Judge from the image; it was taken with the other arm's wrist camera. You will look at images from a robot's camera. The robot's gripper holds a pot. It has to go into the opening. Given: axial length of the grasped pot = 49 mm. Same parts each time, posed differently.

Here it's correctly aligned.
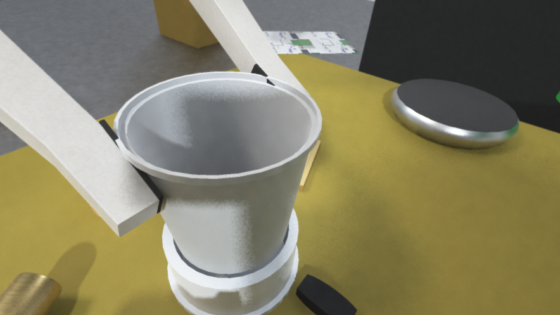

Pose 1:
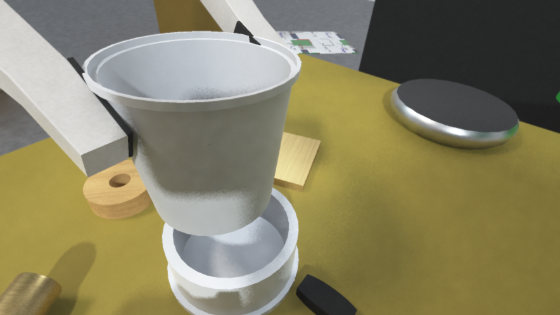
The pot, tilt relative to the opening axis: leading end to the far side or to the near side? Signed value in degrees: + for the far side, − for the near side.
-2
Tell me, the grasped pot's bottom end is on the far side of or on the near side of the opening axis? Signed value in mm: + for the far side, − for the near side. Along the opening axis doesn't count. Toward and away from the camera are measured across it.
6.8
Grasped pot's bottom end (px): [215, 189]

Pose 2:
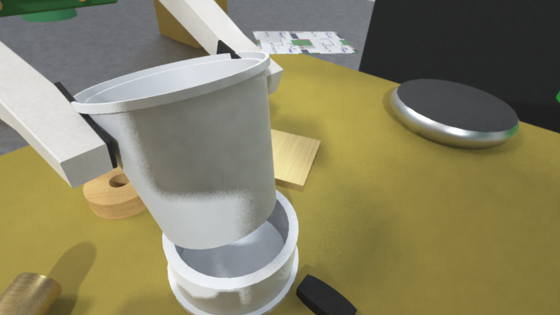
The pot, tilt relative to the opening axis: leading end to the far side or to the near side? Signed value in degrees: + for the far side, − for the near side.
-13
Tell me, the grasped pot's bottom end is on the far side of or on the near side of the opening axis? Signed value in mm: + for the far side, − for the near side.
2.0
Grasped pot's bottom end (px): [220, 206]

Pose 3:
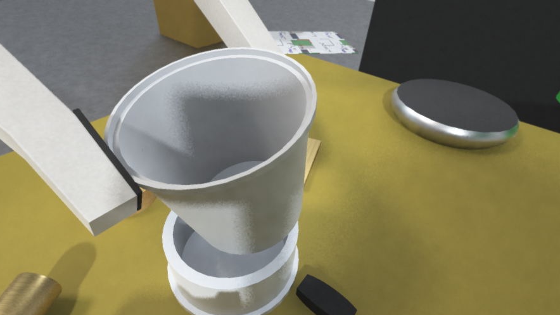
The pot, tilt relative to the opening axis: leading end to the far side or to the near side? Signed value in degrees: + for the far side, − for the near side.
9
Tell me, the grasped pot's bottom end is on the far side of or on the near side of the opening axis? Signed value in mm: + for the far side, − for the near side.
5.0
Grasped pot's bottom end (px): [248, 201]

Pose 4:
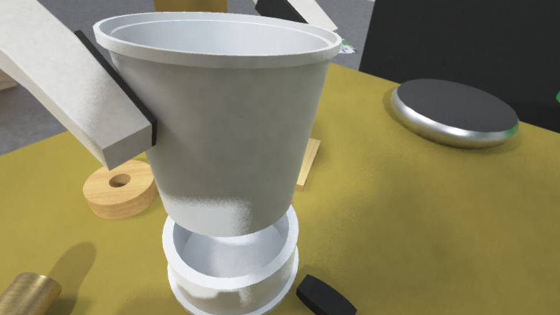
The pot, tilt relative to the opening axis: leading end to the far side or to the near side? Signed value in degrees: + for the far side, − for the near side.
-6
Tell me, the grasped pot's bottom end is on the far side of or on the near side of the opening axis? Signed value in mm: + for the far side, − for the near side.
-2.4
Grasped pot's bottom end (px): [230, 188]

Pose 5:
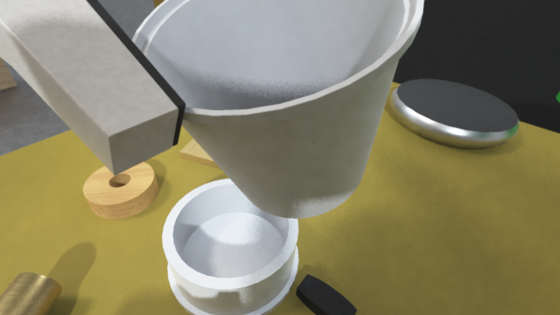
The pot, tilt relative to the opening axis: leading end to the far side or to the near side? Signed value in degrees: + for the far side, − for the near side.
15
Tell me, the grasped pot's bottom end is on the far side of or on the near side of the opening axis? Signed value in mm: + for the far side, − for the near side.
2.2
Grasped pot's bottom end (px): [298, 158]

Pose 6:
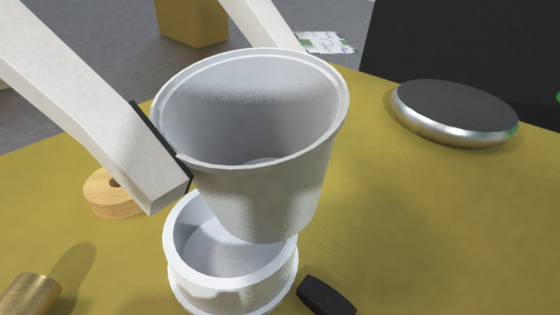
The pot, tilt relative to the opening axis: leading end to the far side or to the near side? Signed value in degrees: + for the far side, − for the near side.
8
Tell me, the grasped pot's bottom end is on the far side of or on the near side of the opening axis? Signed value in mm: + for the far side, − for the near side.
9.5
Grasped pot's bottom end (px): [266, 195]

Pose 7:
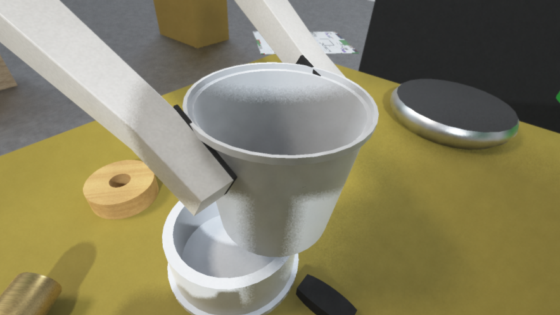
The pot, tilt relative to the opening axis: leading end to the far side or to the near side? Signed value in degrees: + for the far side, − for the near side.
0
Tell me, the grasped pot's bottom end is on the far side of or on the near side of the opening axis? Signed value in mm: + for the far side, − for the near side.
4.4
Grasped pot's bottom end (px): [274, 209]
